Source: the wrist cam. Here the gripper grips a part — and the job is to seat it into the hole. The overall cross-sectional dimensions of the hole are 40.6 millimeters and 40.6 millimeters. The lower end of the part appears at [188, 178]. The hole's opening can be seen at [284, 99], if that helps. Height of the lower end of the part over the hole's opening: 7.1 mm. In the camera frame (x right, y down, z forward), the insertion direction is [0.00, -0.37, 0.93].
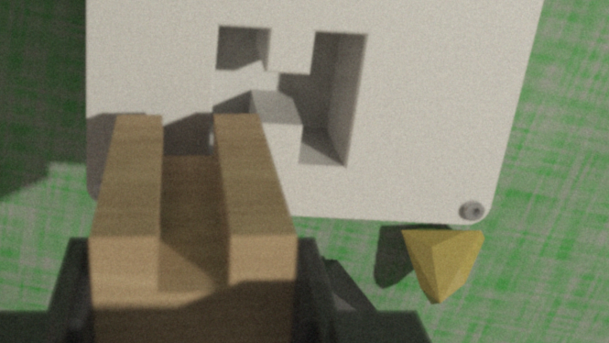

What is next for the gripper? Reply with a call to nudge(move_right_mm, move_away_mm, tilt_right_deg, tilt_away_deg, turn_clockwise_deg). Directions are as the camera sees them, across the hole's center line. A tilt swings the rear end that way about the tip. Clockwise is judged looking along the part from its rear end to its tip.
nudge(30.3, -16.7, -1, 1, 3)
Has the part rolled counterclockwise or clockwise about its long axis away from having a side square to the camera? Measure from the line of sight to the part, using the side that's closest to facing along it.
clockwise
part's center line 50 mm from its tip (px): [191, 281]
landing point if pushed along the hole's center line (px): [188, 166]
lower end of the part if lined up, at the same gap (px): [287, 109]
